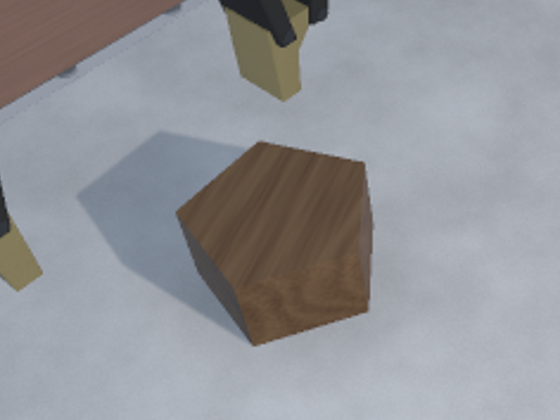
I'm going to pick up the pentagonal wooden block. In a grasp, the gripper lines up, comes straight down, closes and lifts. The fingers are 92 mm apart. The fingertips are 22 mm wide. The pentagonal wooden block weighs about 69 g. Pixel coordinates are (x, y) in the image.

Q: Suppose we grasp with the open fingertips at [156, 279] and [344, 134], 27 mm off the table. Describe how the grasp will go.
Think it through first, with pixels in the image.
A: Way in: clear.
The fingers overlap it by 9 mm from their tips.
Width at the pads: 58 mm
Once gripped, the pads press on it about 20° from head-on.
Weight: about 69 g
Center of mass: [286, 239], 15 mm horizontally from the middle of where it's gripped
The pads can hold that.
Answer: It's held firmly, and lifts cleanly.
